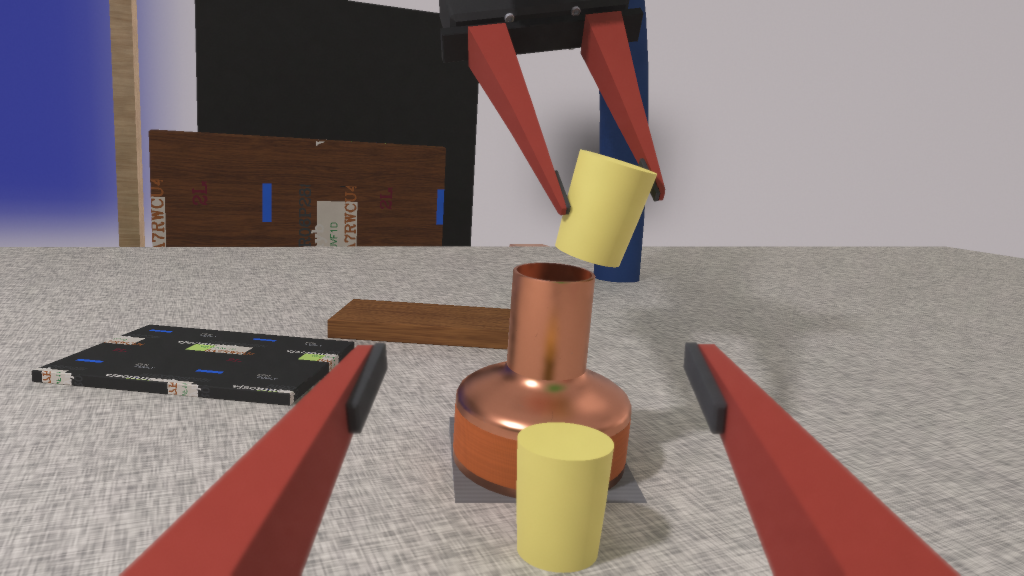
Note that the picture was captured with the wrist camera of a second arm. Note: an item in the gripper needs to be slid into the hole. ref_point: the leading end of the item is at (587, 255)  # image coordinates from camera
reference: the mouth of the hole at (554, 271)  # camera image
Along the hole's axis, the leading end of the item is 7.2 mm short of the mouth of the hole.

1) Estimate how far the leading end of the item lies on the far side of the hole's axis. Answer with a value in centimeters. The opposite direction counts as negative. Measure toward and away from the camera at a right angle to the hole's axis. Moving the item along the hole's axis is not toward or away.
0.61
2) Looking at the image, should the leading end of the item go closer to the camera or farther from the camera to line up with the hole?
Closer
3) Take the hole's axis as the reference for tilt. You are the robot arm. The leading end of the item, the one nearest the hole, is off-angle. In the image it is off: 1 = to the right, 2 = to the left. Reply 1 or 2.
2
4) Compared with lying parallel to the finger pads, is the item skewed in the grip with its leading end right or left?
Left
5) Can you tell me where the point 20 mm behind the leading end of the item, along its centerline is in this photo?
(602, 210)
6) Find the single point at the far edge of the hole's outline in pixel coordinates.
(555, 263)
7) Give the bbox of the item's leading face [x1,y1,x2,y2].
[555, 243, 618, 267]
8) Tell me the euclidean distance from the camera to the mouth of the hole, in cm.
30.9 cm
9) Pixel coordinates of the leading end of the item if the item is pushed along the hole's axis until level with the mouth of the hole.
(585, 271)
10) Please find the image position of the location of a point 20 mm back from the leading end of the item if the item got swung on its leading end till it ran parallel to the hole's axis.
(591, 208)
